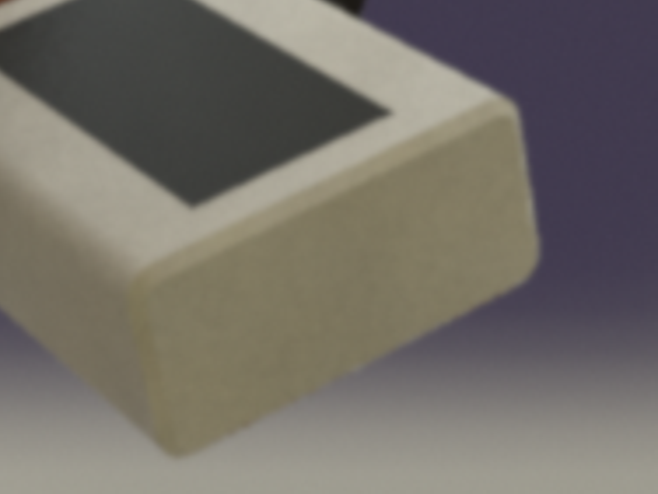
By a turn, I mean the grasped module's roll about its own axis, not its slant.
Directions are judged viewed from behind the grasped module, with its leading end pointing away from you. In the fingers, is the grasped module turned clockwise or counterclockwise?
Clockwise
